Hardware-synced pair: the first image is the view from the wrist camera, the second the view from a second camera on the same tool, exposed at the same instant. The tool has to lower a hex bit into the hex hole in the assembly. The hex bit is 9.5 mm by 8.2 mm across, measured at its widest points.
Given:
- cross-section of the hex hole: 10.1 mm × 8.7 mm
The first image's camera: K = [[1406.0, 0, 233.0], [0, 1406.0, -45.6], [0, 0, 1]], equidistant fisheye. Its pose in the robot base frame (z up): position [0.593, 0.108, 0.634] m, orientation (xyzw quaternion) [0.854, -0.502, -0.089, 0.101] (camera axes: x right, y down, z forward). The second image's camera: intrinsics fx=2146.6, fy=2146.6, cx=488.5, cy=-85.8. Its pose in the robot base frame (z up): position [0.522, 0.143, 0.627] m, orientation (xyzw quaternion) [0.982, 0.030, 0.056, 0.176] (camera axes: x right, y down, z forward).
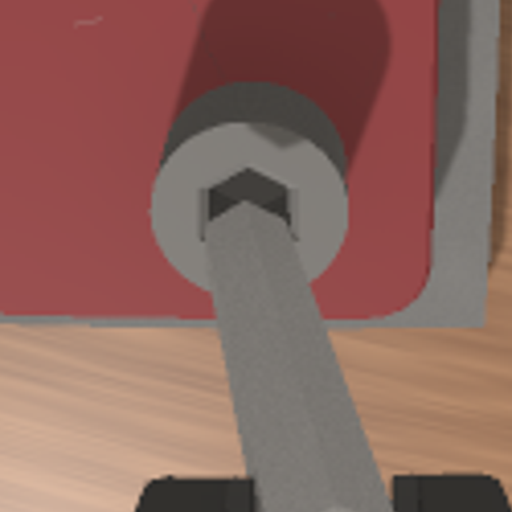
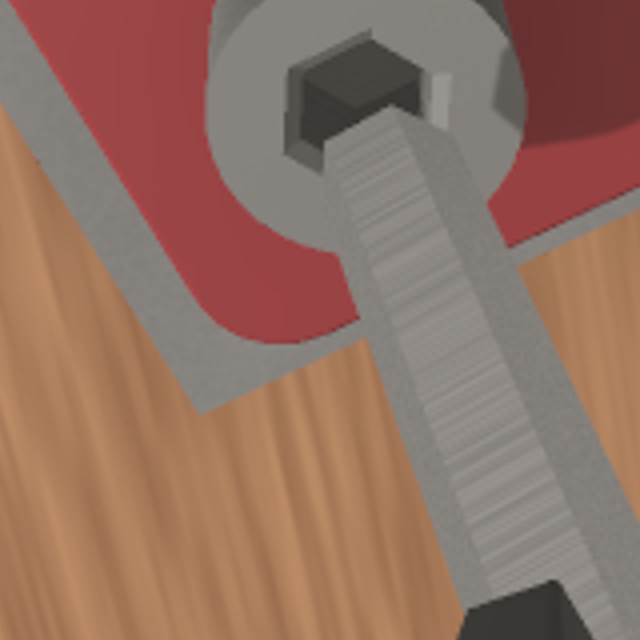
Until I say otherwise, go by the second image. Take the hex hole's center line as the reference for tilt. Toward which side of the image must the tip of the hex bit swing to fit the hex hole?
Right

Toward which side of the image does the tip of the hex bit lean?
Left

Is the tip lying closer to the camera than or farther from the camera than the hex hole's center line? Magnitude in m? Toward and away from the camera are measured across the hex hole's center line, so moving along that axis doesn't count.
0.000 m

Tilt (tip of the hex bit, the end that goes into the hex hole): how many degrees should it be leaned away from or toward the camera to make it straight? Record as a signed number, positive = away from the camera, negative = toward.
5°

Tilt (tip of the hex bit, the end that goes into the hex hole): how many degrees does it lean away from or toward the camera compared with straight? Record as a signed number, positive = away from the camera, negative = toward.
-5°

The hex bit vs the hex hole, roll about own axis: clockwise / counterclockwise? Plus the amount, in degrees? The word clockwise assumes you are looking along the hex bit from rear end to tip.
1 degree counterclockwise
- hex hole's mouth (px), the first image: [249, 213]
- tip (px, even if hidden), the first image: [245, 242]
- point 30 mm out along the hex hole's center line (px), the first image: [235, 358]
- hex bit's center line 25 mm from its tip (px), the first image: [273, 342]
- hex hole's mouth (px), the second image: [366, 113]
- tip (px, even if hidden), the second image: [385, 166]
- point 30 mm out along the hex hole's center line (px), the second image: [392, 354]
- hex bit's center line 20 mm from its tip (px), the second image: [462, 352]
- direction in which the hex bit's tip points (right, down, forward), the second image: [-0.26, -0.41, 0.87]
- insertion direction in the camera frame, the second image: [-0.10, -0.35, 0.93]
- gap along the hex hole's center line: 0.009 m
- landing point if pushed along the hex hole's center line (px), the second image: [378, 108]
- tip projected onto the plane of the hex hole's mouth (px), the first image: [248, 206]

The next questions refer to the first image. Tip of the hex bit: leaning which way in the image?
Left

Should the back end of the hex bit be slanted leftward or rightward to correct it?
It should be slanted leftward.
